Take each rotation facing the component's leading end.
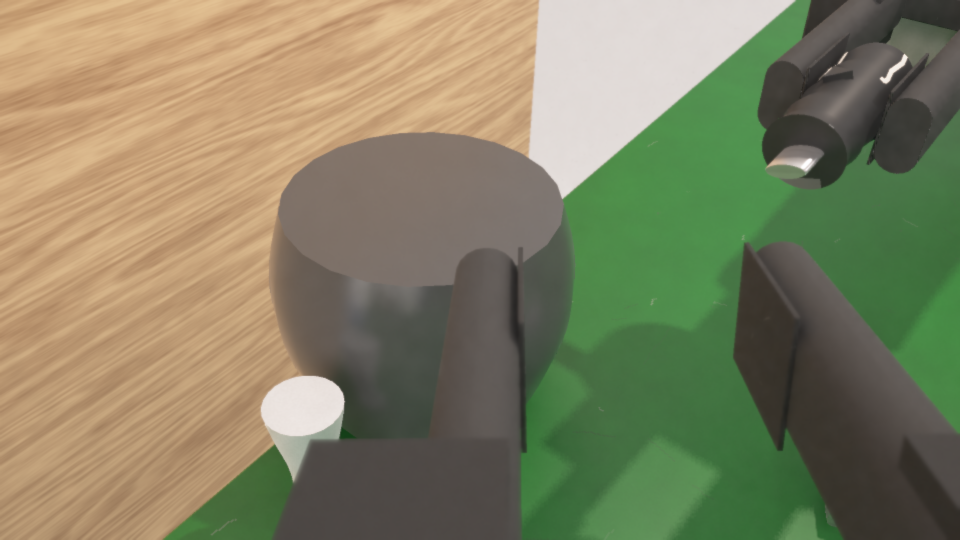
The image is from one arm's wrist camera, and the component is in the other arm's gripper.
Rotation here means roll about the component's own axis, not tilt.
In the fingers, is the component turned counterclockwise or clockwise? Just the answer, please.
Counterclockwise
